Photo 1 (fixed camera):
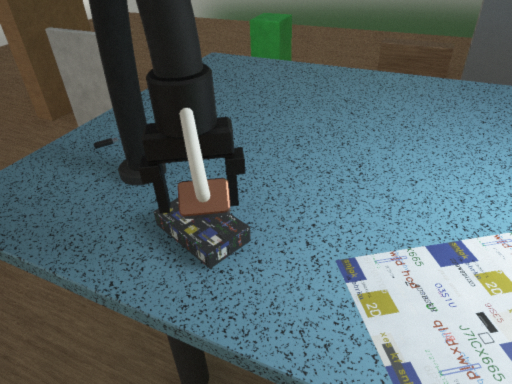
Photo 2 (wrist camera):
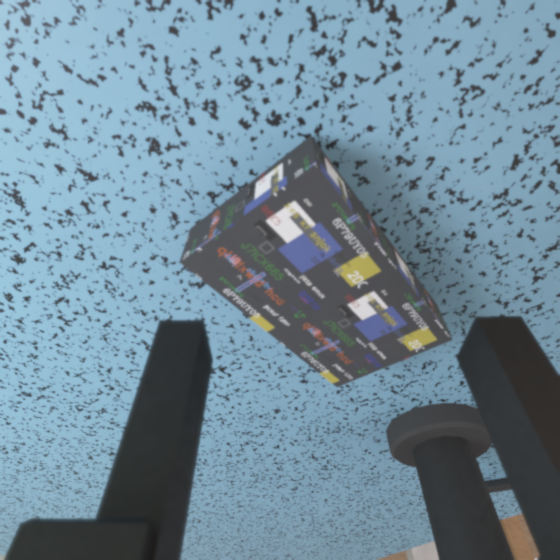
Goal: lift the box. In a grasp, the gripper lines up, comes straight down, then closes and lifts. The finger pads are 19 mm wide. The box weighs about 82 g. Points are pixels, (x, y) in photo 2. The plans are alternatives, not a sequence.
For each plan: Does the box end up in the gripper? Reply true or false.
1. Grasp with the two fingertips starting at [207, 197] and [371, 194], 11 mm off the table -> false
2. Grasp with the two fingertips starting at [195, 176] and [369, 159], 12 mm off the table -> false
